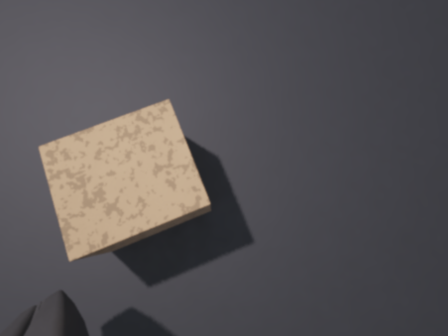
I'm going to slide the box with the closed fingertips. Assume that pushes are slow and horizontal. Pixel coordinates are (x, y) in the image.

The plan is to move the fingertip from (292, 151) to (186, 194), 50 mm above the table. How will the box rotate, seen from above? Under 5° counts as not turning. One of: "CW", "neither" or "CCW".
CW

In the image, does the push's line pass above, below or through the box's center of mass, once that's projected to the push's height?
Below it

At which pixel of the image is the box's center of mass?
(137, 183)

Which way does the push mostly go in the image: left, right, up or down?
left
